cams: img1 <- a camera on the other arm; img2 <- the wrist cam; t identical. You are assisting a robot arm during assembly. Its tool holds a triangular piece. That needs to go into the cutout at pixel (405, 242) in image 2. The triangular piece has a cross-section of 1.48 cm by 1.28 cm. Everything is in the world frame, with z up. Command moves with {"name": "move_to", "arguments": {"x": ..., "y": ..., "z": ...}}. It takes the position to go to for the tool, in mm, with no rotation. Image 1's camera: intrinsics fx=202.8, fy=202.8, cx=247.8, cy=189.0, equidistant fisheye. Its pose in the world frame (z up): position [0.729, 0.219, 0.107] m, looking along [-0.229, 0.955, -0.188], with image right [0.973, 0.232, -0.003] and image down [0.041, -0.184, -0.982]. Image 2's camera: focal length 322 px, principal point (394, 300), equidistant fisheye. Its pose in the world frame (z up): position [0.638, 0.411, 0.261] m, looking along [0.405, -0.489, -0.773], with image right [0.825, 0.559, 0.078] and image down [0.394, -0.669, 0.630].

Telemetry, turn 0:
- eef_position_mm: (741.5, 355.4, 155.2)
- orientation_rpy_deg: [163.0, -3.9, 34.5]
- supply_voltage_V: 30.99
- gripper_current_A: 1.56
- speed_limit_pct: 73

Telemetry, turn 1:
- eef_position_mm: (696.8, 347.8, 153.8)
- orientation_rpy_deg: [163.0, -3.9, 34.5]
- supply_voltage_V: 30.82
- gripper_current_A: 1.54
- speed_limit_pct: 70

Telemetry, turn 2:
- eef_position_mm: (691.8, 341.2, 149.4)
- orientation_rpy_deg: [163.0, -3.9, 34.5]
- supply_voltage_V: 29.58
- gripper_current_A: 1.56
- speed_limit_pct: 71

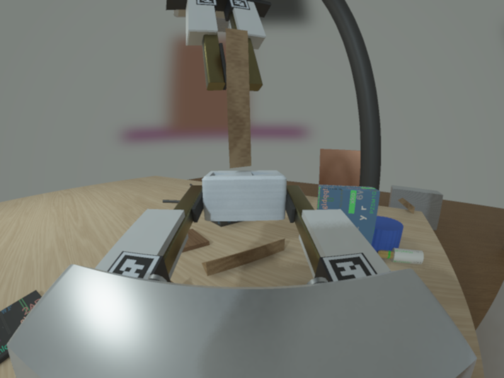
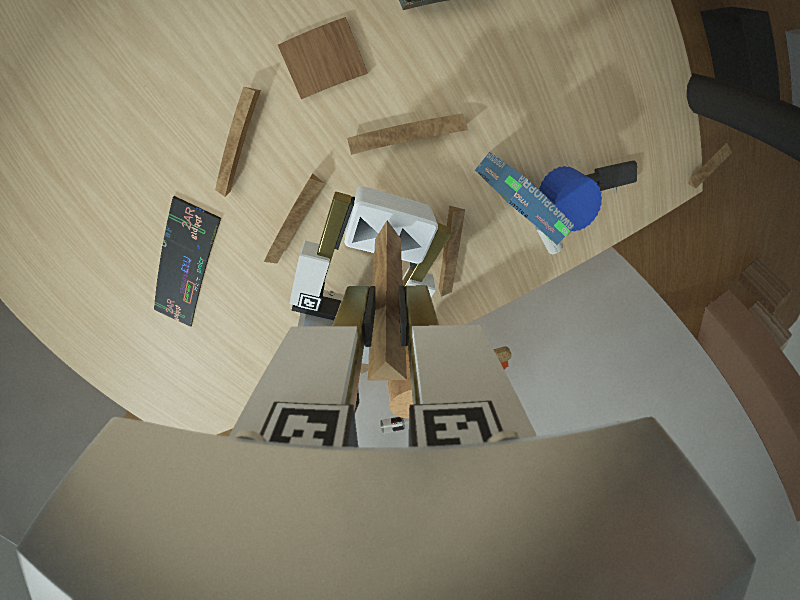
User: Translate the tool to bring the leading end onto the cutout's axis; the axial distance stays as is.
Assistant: {"name": "move_to", "arguments": {"x": 706.2, "y": 339.4, "z": 149.3}}
